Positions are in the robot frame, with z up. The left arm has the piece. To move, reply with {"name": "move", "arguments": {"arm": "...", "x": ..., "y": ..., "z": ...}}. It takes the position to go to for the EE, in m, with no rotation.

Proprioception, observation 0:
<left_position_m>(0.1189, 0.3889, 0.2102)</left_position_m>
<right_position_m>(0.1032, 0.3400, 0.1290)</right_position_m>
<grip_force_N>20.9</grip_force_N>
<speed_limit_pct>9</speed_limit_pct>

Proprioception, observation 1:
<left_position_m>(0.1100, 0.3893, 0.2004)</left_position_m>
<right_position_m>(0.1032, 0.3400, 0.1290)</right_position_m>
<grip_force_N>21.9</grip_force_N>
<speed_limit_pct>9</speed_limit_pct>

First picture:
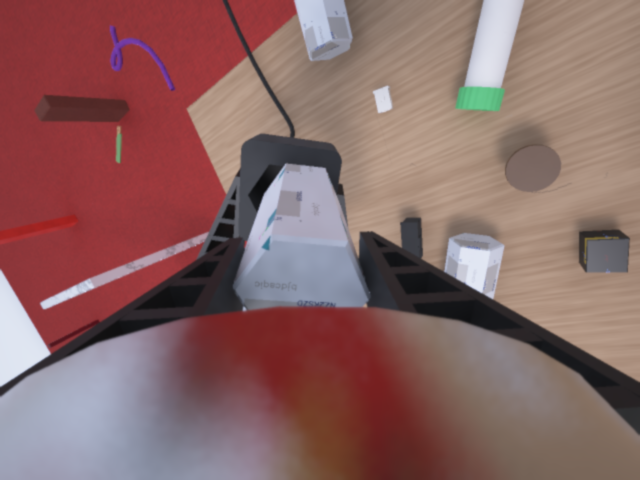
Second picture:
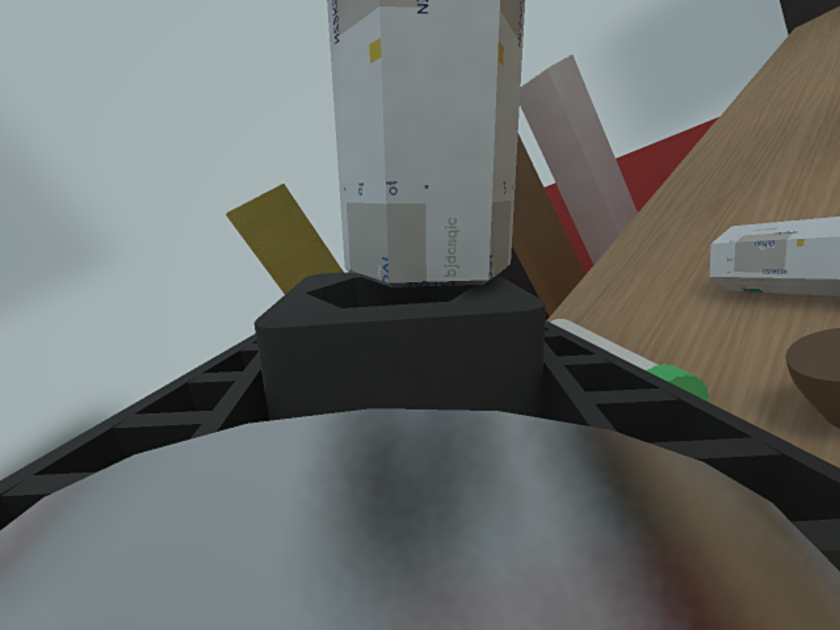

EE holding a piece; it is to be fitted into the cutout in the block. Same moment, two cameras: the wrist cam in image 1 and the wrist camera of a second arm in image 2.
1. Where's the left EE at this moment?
(0.1100, 0.3893, 0.2004)
